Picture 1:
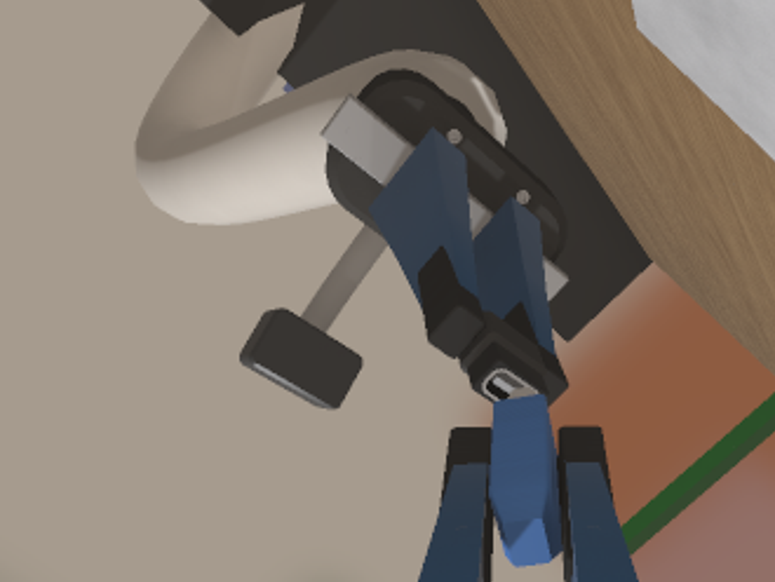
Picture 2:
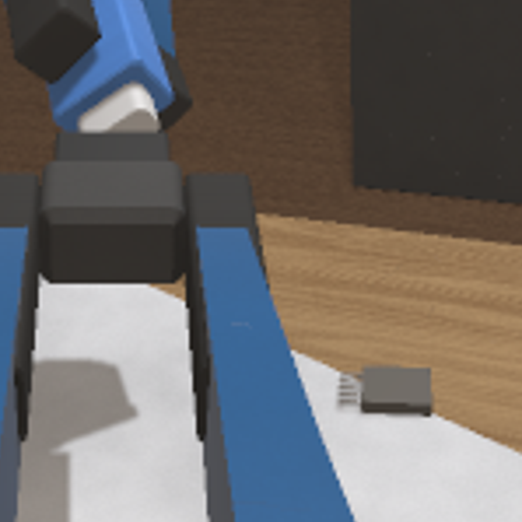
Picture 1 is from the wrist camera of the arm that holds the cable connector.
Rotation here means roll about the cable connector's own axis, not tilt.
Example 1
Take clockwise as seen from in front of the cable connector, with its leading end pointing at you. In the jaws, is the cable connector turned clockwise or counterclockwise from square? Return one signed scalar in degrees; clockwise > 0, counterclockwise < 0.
10
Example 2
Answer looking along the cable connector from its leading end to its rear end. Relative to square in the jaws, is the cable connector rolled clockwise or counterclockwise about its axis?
Clockwise
